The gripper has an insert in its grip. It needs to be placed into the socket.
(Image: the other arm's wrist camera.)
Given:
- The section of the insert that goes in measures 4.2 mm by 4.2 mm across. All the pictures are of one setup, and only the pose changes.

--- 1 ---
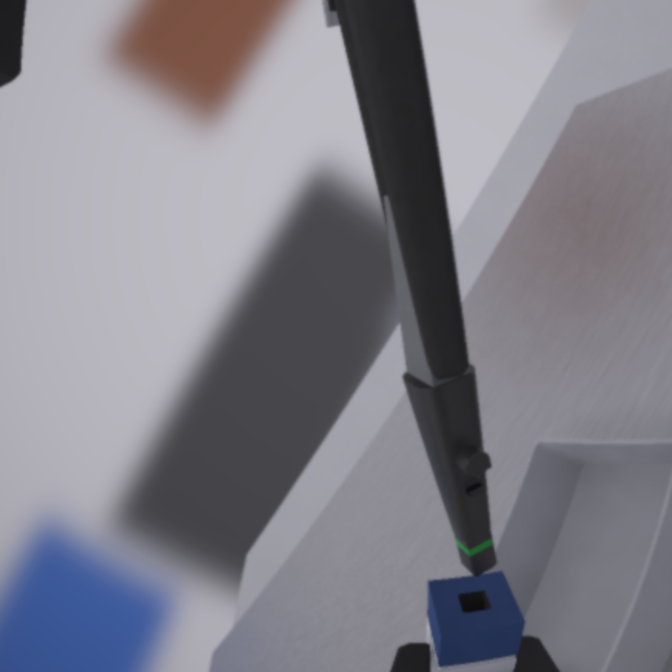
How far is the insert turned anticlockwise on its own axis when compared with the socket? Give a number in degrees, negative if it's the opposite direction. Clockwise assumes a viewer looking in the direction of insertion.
+18
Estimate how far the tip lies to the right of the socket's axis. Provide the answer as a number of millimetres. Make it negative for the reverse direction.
+0.2
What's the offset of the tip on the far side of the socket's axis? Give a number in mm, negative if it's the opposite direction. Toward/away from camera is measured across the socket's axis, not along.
+2.9
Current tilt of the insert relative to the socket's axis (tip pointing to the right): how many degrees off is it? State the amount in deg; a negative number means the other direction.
+11
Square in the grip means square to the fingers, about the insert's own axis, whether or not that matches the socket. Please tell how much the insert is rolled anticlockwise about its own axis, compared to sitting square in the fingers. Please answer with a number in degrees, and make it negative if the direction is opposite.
+18

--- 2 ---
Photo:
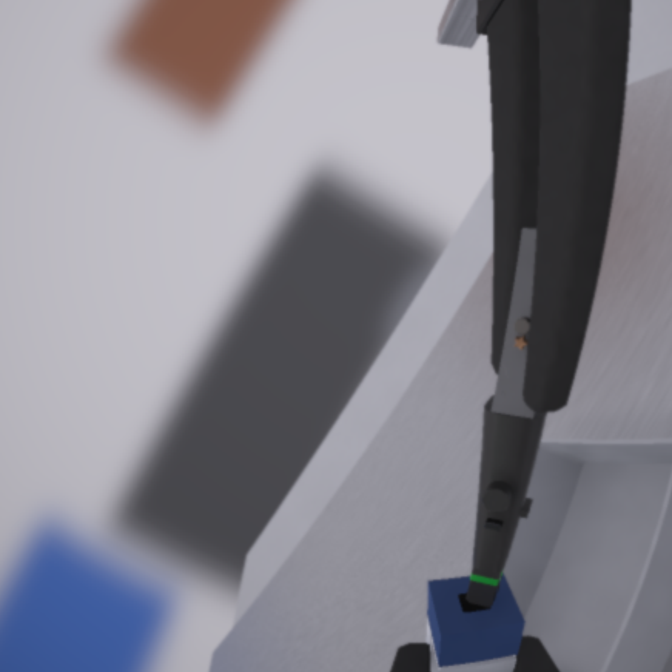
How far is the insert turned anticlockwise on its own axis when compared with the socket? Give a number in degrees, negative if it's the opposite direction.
-30
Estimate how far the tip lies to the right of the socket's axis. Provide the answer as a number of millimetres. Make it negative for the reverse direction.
+1.1
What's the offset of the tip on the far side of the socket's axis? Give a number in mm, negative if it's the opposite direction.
+0.5
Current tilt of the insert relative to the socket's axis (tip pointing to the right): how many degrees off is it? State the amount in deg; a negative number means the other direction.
-4
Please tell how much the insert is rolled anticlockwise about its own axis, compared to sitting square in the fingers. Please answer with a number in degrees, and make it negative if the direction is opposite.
-30

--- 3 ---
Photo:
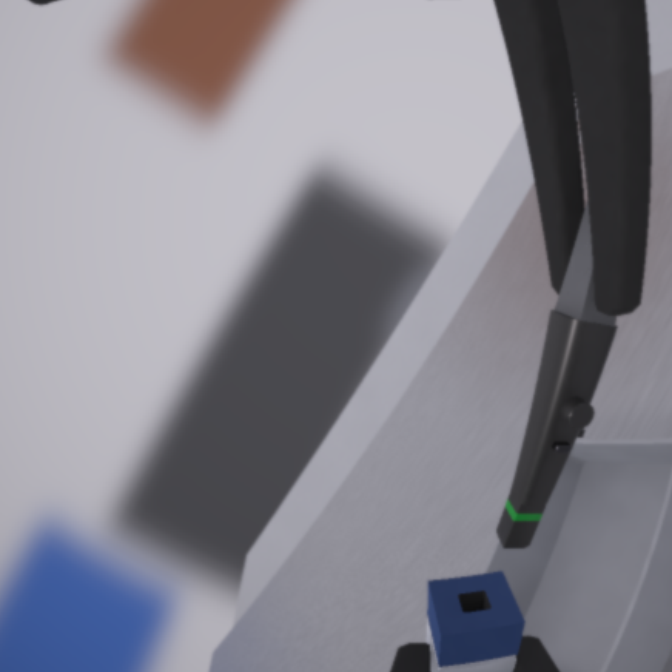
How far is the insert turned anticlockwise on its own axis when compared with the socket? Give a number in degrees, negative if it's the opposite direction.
0
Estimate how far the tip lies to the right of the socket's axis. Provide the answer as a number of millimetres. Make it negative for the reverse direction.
+4.3
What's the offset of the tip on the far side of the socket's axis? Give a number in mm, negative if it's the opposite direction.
+2.2
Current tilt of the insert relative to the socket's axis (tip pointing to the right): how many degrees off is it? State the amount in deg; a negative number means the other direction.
-12
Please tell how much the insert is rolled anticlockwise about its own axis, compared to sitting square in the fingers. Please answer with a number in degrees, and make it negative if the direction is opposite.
0

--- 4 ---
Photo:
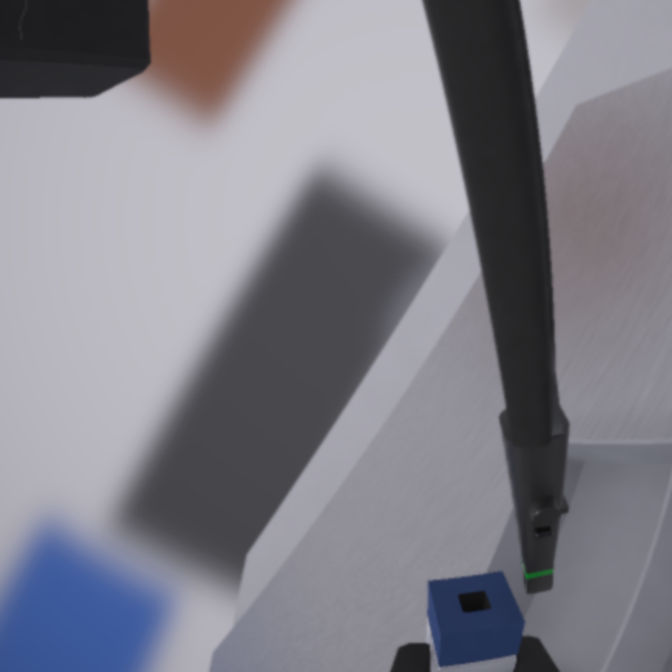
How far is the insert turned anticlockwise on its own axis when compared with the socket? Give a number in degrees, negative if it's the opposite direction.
-8
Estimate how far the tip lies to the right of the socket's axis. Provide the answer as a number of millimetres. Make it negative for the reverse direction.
+9.4
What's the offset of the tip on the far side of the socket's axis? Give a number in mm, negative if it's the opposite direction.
+4.5
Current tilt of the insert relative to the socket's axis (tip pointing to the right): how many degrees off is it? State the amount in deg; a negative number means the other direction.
+7
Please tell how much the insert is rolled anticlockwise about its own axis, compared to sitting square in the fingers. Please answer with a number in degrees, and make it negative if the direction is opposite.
+17

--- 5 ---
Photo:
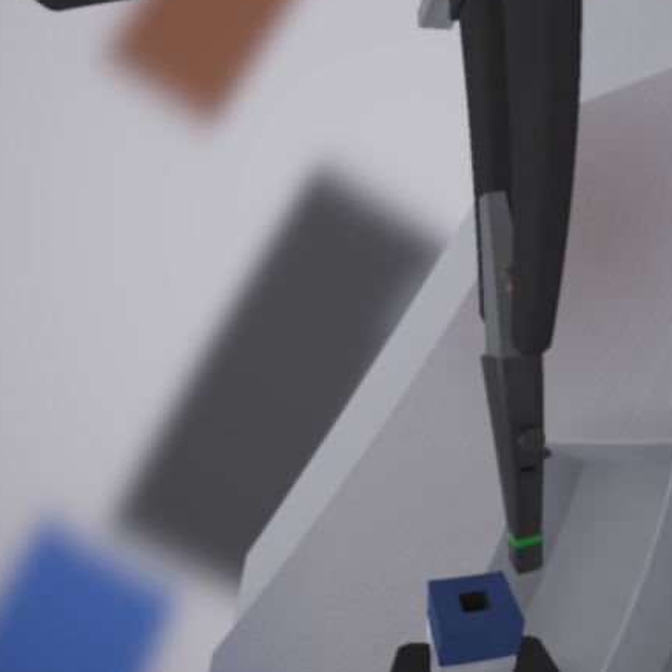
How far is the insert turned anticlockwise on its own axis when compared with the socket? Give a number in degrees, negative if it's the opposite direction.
0
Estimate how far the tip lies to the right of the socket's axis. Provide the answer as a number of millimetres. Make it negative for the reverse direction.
+7.1
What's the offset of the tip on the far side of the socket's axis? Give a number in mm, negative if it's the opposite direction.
+3.1
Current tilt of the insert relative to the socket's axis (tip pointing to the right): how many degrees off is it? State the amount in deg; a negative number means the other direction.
+9
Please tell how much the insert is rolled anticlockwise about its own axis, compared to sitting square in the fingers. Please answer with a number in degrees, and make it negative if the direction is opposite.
0

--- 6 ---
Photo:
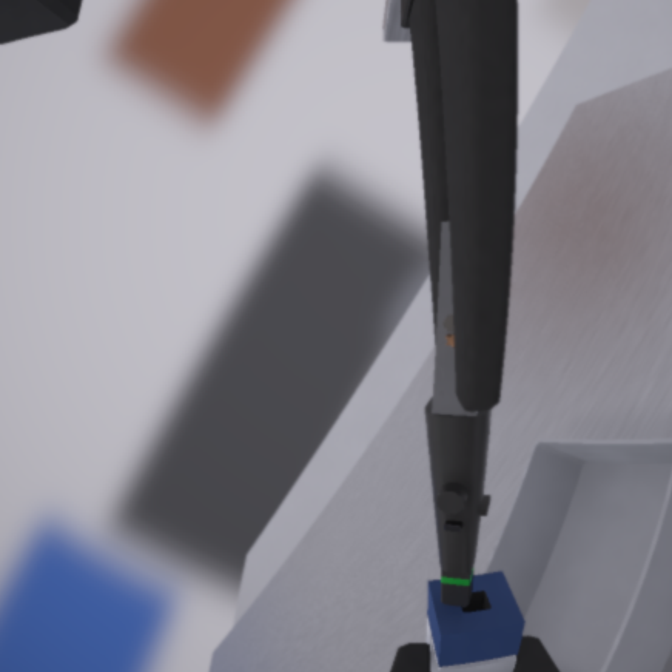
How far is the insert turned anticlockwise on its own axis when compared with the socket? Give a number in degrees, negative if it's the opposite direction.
-22
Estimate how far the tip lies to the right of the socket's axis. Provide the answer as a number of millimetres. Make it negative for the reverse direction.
-2.7
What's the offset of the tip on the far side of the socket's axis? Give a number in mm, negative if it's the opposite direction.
-0.6
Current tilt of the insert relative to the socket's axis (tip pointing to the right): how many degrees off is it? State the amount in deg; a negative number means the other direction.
+2
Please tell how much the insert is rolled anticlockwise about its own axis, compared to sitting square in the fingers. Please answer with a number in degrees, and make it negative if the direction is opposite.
-22

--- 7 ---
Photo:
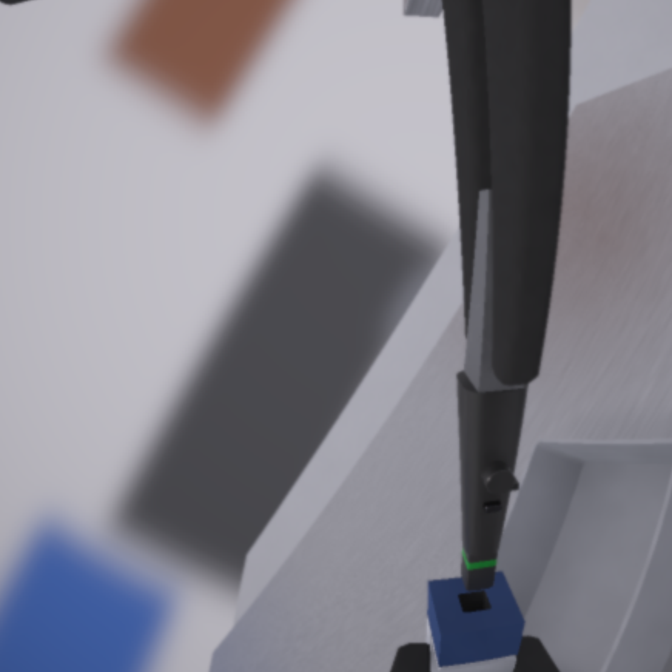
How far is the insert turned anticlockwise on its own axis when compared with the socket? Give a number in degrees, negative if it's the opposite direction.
0
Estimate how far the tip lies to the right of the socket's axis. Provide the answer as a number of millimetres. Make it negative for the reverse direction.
0.0
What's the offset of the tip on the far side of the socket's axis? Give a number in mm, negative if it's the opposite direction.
0.0
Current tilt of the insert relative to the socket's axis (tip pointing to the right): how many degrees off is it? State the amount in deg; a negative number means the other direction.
0
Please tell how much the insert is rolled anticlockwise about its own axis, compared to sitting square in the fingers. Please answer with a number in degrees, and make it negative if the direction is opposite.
0

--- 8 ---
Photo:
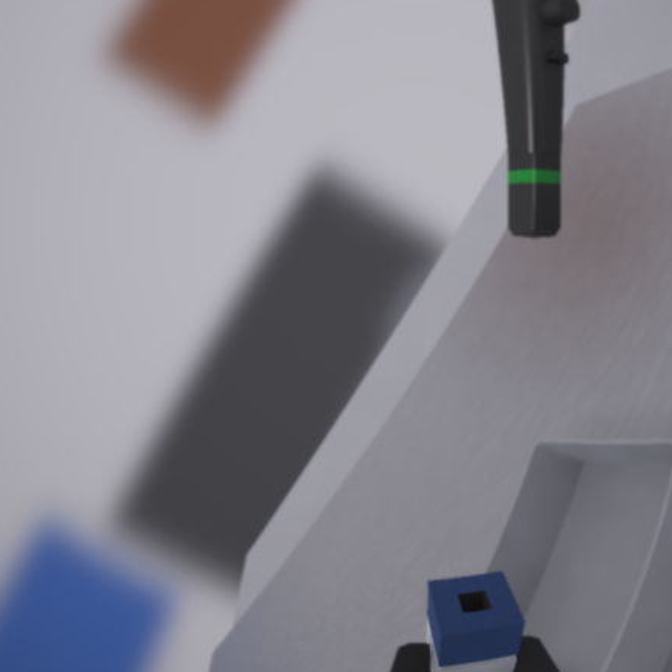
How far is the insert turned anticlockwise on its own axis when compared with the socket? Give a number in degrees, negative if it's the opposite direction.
+23
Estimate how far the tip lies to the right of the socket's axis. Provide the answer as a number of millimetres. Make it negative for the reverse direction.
+4.3
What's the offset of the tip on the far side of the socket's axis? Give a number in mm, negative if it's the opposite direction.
-3.5
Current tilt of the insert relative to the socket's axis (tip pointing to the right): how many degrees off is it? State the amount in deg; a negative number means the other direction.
-1
